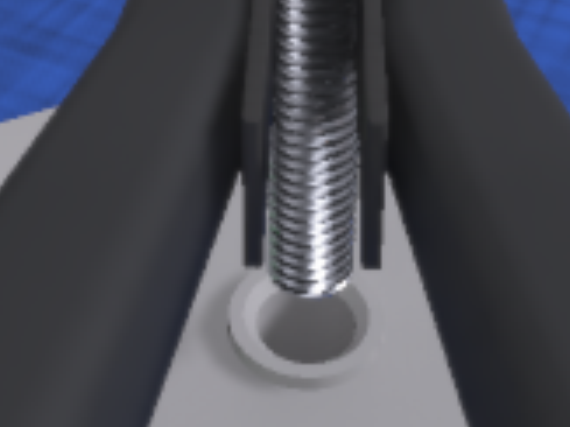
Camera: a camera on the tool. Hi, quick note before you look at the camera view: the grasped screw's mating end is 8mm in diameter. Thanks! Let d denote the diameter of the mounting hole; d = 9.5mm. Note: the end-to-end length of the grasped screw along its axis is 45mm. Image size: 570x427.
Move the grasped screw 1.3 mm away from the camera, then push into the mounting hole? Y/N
Yes. It's already straight, so go ahead.
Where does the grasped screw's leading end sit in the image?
(309,270)
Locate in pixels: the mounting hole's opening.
(306,314)
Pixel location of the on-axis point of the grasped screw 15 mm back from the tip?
(313,135)
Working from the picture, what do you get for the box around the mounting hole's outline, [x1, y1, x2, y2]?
[256, 276, 356, 354]
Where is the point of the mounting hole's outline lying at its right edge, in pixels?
(356,317)
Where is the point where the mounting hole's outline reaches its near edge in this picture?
(303,354)
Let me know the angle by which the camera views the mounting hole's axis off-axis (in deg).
43.5
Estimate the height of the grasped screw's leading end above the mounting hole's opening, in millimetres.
6.8
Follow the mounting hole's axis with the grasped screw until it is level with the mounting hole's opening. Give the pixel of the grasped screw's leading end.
(305,324)
